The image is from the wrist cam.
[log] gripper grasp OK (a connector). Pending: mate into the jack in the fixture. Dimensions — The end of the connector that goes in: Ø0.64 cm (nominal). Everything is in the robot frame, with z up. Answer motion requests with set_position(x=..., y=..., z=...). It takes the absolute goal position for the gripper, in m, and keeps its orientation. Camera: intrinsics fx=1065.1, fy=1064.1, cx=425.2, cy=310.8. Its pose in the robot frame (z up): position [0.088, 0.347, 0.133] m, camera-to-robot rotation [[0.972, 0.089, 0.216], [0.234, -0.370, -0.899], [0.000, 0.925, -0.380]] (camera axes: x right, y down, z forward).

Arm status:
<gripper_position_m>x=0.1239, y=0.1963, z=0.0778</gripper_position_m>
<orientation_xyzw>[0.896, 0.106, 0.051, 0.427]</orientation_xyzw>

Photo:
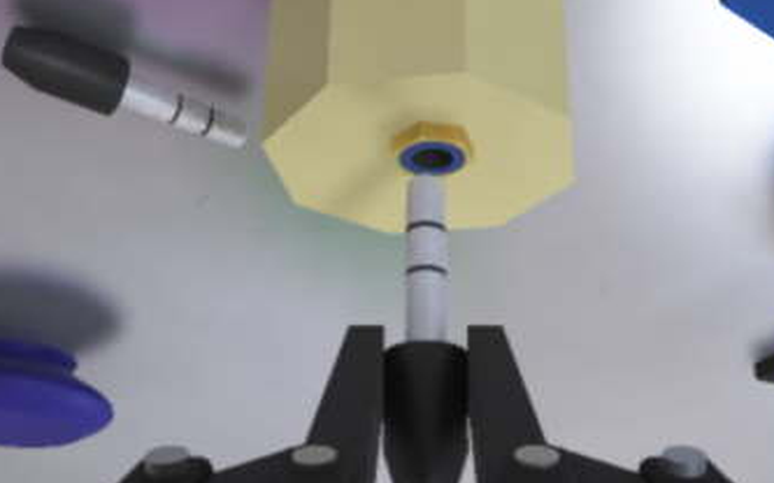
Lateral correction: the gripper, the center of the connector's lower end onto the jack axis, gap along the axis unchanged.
set_position(x=0.1259, y=0.1928, z=0.0778)
